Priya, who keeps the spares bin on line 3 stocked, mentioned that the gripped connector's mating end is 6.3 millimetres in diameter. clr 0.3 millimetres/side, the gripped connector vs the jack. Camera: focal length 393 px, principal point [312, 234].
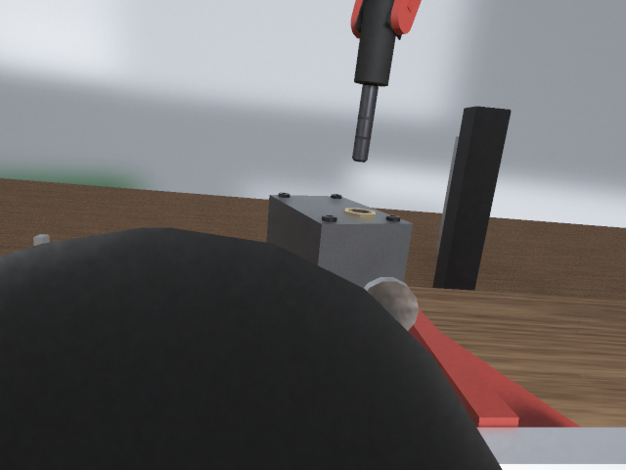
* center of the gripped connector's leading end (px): [359, 161]
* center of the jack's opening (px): [360, 211]
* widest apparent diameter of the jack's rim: 17 px
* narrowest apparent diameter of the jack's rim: 3 px
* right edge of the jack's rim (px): [368, 212]
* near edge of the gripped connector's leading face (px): [359, 161]
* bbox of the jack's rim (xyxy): [351, 209, 368, 212]
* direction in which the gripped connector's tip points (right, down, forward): [-0.12, 0.96, 0.27]
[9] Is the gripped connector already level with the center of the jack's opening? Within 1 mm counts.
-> no
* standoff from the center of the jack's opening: 20 mm
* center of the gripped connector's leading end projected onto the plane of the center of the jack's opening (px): [353, 208]
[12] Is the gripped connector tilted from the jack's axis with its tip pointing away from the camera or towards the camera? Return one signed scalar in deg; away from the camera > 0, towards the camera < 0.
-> 1
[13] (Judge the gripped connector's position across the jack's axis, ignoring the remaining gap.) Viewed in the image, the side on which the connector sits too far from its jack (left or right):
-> Left
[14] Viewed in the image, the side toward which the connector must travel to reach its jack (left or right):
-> Right
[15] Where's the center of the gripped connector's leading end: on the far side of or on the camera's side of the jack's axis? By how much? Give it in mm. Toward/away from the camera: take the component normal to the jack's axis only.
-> Hard to tell from this view: somewhere between 0 mm and 11 mm to the far side. I'd look again from closer, or from another side.
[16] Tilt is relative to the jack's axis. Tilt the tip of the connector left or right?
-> Right
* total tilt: 2°
